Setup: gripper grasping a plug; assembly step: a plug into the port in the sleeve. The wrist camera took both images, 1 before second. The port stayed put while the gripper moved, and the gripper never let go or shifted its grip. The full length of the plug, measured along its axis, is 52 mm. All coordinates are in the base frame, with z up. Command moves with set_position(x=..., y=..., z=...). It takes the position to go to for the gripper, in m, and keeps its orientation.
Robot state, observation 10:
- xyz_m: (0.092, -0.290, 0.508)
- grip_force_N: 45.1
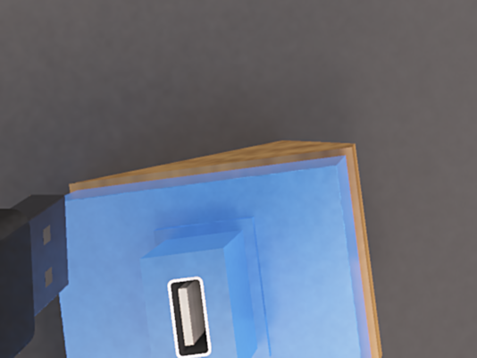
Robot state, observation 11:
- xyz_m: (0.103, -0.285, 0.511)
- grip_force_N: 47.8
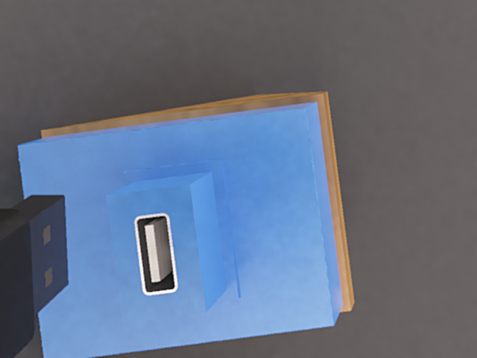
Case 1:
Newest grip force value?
47.8 N
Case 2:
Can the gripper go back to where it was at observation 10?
set_position(x=0.092, y=-0.290, z=0.508)
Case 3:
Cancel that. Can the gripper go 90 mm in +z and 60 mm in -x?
set_position(x=0.043, y=-0.285, z=0.601)
